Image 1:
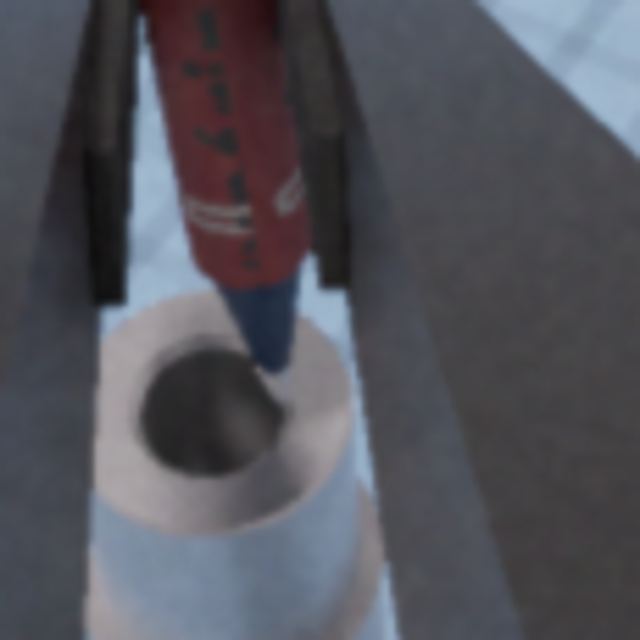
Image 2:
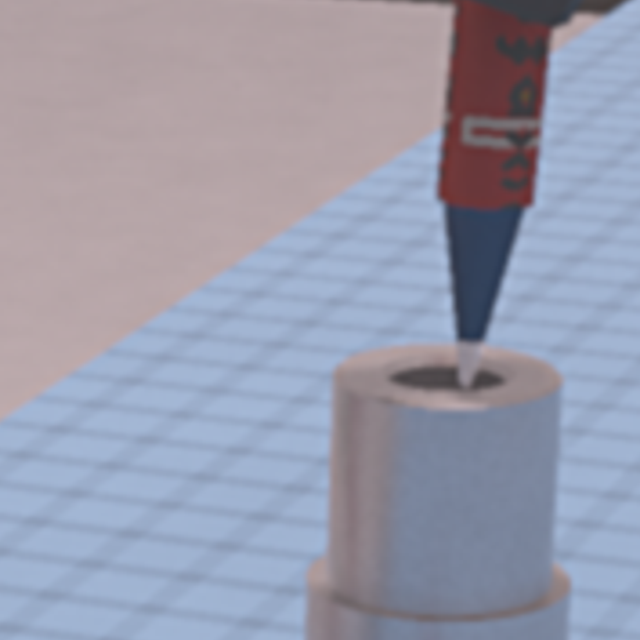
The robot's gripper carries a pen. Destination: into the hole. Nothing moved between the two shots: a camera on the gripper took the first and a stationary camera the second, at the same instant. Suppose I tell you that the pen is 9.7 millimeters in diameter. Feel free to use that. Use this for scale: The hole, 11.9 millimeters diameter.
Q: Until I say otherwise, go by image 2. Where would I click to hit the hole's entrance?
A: [447, 372]

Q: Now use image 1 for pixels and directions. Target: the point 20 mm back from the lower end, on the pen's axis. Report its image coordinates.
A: [248, 224]

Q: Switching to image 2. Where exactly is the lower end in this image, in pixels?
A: [465, 385]

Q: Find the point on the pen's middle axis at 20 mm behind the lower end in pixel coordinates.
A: [486, 184]

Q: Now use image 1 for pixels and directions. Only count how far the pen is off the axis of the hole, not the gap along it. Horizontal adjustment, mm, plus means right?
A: -6 mm

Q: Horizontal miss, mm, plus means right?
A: 6 mm

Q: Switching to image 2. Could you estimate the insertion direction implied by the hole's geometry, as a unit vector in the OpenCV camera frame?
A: [0.02, 0.92, 0.39]

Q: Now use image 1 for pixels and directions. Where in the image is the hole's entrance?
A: [211, 403]

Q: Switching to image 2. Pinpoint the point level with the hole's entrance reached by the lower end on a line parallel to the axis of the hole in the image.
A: [465, 387]

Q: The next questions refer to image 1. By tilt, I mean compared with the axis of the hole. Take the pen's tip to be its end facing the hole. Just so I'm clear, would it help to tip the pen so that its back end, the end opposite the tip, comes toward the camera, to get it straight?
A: Yes

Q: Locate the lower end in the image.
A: [280, 398]

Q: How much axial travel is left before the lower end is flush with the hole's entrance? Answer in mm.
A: 0 mm

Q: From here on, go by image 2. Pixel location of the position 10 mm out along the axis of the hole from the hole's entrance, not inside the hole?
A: [451, 275]

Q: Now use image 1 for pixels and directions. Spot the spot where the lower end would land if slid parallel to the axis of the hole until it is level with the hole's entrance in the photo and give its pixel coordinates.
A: [280, 399]

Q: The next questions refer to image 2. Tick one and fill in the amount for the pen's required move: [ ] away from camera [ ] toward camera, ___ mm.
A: Away from camera, 5 mm

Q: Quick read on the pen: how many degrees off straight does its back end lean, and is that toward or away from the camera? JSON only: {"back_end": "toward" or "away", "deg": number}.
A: {"back_end": "away", "deg": 6}

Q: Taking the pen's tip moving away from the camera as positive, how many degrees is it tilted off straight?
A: -6°
